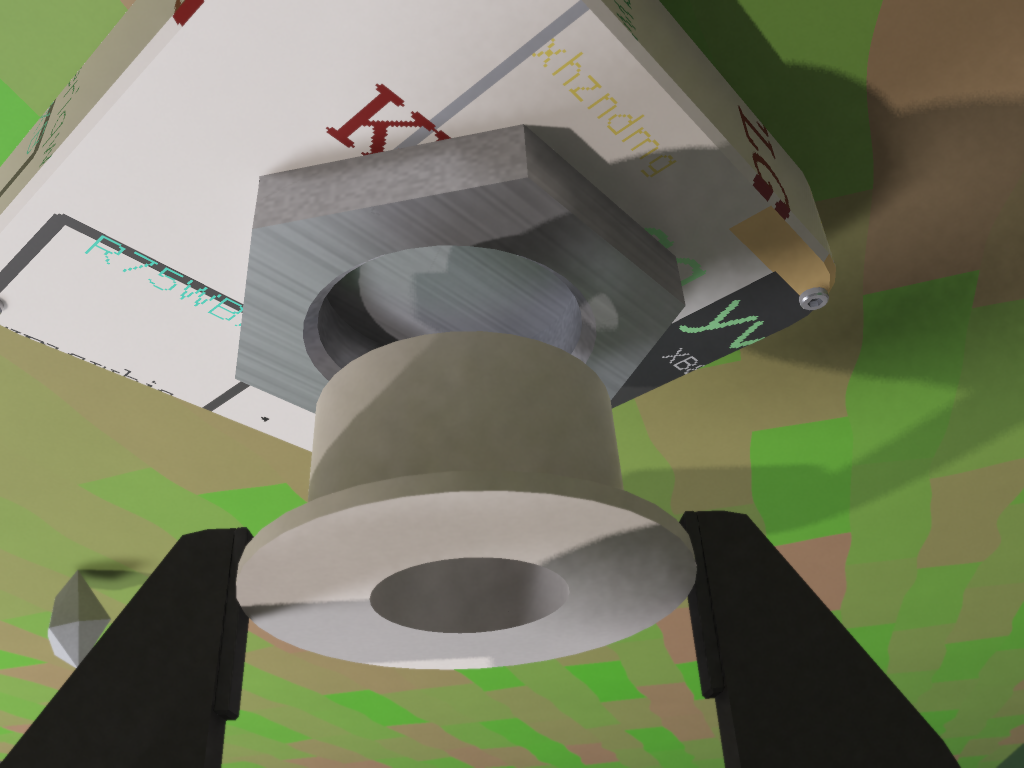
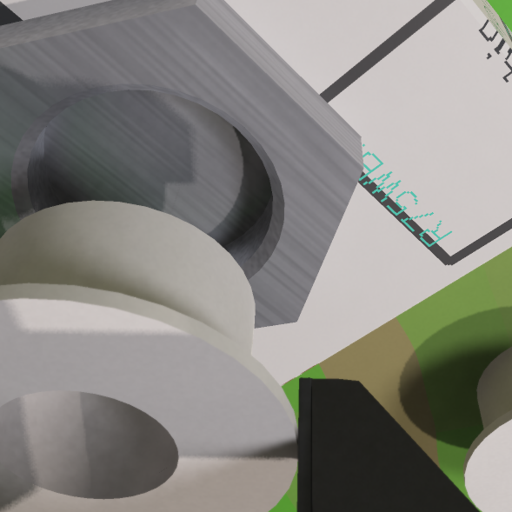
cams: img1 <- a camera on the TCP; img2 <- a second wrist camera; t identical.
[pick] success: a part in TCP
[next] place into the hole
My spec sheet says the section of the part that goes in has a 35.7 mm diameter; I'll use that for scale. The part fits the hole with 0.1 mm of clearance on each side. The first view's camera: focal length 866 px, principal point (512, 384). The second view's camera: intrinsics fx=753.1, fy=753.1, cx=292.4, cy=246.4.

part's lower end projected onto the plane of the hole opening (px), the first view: (462, 321)
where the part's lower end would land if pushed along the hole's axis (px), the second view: (142, 233)
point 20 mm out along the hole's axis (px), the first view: (453, 475)
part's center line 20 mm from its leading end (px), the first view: (469, 577)
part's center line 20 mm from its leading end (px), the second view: (88, 431)
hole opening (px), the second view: (149, 207)

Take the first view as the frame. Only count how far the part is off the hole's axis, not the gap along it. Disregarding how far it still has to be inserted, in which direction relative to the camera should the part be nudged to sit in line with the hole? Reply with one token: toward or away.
away

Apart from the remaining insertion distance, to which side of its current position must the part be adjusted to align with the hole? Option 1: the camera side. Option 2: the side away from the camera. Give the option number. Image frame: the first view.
2
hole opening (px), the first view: (451, 343)

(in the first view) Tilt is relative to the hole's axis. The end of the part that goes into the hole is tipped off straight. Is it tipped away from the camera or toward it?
away

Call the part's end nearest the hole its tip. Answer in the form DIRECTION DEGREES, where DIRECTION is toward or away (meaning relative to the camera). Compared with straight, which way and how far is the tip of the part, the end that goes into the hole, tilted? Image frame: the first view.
away 2
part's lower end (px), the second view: (122, 305)
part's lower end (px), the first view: (464, 423)
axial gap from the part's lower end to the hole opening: 16 mm

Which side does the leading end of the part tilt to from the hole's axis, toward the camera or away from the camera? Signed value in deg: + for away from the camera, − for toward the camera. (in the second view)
-2
